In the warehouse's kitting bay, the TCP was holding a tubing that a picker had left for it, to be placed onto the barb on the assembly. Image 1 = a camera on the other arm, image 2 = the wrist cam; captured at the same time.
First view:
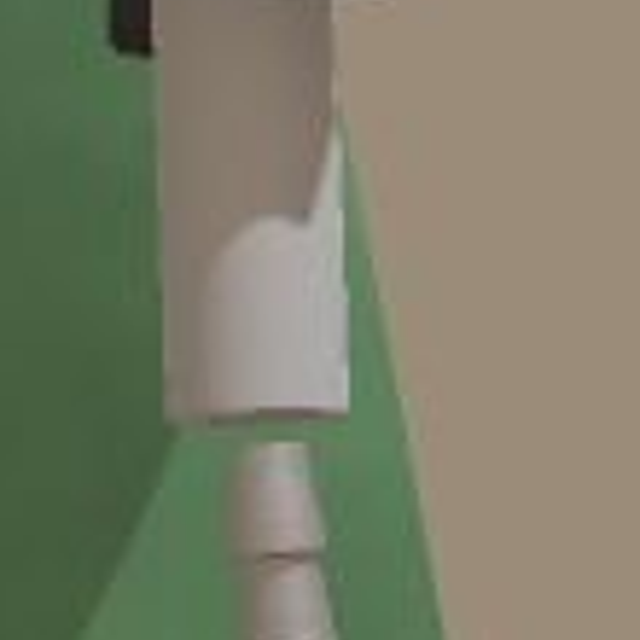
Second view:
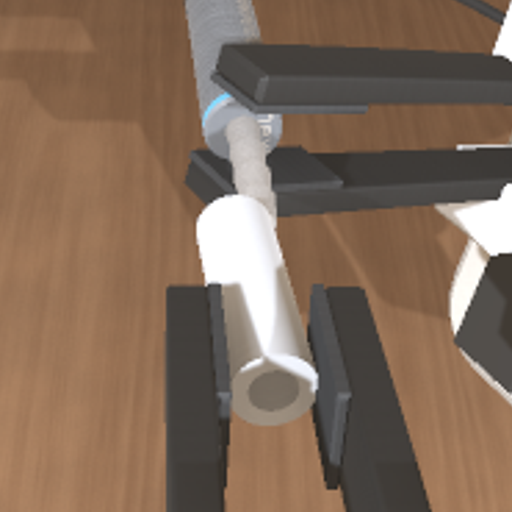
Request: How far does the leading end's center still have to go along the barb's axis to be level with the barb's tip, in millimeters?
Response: 2.0 mm
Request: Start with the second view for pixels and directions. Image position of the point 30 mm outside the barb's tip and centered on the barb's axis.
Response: [286, 366]
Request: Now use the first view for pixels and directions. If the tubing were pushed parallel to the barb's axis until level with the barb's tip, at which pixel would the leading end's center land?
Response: [261, 453]
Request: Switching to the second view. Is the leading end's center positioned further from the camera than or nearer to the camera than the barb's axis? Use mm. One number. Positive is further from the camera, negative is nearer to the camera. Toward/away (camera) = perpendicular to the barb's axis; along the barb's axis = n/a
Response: -1.9
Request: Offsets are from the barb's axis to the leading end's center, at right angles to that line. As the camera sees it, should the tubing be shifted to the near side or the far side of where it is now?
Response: the far side
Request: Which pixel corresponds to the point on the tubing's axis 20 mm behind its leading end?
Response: [254, 309]
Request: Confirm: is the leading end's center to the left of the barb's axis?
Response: yes
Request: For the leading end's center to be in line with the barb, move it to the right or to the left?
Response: right
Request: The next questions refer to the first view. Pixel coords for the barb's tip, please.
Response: [264, 447]
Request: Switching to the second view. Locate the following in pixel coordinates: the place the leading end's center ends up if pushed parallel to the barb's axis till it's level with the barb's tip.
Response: [232, 218]
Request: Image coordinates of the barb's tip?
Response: [261, 225]
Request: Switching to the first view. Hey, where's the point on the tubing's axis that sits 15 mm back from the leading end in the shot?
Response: [248, 171]
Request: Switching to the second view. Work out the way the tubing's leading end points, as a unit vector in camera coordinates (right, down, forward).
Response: [-0.07, -0.61, 0.79]
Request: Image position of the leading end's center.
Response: [233, 227]
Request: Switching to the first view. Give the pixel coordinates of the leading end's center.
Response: [257, 420]
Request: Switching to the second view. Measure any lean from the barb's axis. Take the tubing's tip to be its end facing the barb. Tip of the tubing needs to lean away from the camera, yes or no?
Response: No
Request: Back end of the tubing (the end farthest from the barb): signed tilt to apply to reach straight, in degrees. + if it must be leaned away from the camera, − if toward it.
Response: 4°
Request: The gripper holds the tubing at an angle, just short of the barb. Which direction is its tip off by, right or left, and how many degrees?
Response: Left, 3 degrees
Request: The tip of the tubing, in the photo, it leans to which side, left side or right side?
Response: left
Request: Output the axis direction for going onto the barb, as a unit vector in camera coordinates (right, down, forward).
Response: [-0.03, -0.66, 0.75]
